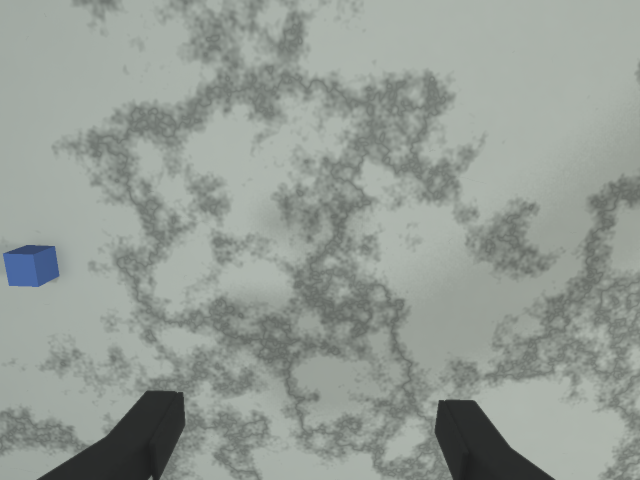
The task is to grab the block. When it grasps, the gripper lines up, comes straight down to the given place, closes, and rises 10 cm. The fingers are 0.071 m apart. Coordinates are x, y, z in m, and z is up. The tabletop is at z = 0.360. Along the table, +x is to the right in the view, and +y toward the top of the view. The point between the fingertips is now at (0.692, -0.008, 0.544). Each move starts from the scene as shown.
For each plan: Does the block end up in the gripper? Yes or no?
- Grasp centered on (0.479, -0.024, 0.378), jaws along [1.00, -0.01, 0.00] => Yes
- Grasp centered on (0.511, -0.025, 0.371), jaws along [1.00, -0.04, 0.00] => No
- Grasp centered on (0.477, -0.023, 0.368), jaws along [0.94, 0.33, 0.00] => Yes
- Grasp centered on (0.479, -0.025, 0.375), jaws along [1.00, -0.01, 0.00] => Yes
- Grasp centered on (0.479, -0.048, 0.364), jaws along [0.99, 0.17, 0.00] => No
